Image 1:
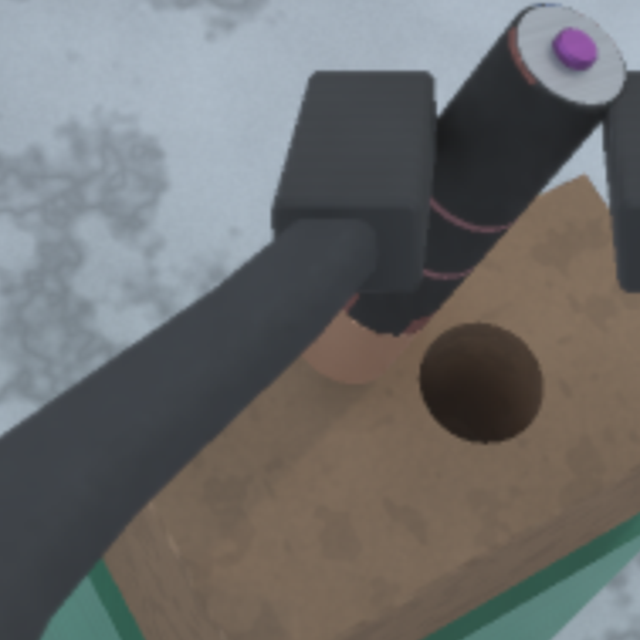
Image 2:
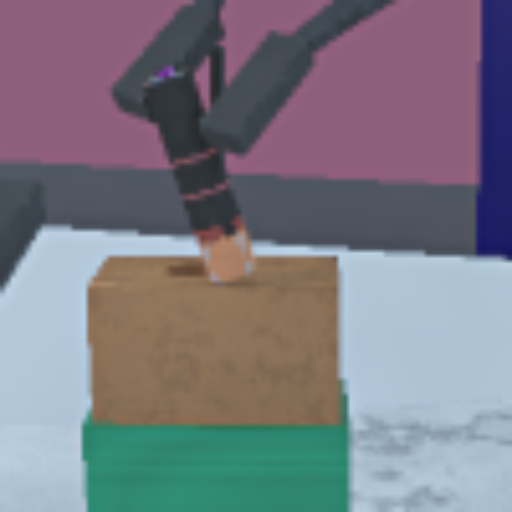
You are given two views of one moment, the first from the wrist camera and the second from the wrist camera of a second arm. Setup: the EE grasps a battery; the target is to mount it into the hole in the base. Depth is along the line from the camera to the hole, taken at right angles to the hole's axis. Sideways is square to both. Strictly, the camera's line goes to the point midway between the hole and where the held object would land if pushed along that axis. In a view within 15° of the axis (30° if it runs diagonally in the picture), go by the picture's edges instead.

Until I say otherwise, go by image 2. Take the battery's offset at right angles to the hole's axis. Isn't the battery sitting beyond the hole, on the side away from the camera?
No
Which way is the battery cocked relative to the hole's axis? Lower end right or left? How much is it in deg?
18 degrees right
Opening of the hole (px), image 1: (481, 382)
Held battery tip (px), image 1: (340, 335)
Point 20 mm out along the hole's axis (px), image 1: (532, 300)
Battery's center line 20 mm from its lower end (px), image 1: (436, 218)
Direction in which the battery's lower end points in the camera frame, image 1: [-0.45, 0.60, 0.67]
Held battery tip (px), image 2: (234, 274)
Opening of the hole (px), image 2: (191, 270)
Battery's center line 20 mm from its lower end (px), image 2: (203, 185)
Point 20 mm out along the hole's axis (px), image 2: (190, 180)
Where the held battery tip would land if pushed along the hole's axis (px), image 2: (234, 281)
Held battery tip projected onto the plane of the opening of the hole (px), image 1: (338, 341)
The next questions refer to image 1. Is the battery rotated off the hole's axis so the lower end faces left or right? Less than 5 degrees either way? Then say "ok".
Left
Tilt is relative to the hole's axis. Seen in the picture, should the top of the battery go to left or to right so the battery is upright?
left
